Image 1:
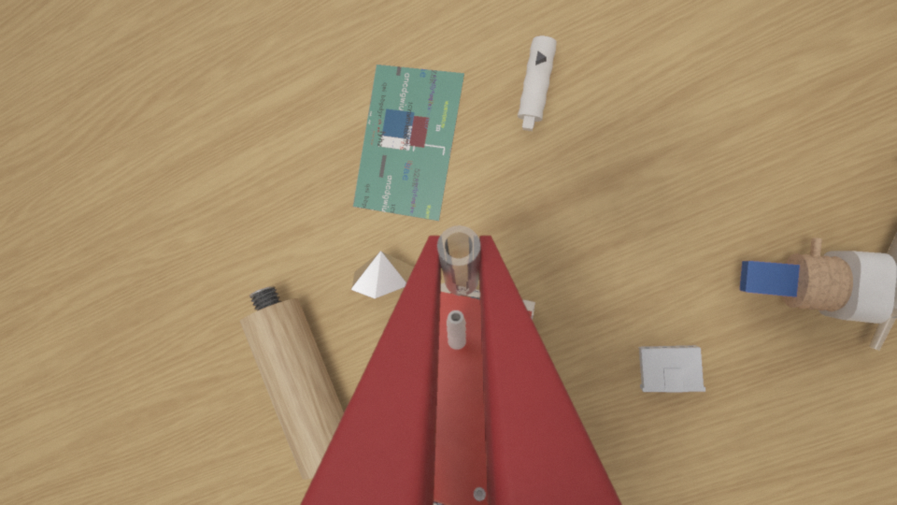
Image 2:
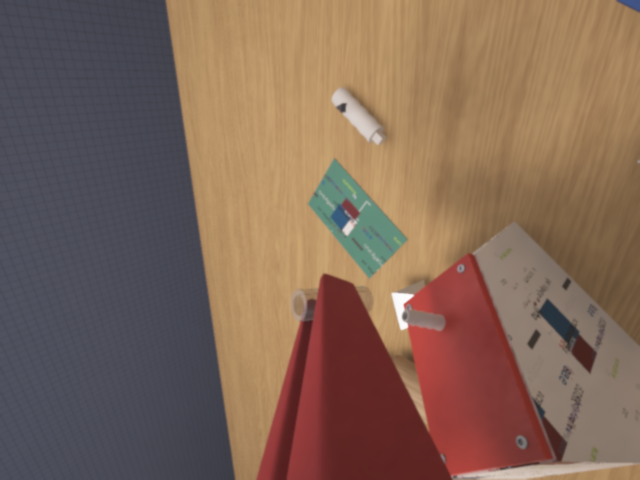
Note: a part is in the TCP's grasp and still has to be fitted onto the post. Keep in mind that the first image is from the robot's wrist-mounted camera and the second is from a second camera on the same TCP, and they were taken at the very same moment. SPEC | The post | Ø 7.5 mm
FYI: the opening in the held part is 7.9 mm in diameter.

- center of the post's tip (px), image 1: (455, 317)
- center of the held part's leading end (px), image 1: (461, 279)
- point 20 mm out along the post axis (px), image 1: (454, 288)
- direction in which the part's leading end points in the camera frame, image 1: [0.05, 0.34, 0.94]
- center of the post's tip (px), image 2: (404, 315)
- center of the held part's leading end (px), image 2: (364, 299)
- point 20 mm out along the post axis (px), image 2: (366, 308)
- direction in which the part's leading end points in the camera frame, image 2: [0.82, 0.04, 0.56]
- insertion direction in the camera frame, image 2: [0.91, 0.24, 0.35]
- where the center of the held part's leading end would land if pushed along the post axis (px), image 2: (406, 308)
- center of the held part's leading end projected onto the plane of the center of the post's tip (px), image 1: (462, 312)
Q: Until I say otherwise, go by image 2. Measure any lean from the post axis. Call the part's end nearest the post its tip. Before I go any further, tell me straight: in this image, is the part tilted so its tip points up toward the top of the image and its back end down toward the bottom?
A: Yes
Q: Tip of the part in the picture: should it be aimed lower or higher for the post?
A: lower
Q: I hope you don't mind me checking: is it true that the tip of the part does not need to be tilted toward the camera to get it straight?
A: No
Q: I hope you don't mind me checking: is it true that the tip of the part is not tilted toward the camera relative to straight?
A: Yes
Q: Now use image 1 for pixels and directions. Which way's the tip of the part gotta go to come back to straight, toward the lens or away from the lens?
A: Toward
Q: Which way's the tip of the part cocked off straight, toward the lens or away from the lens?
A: Away
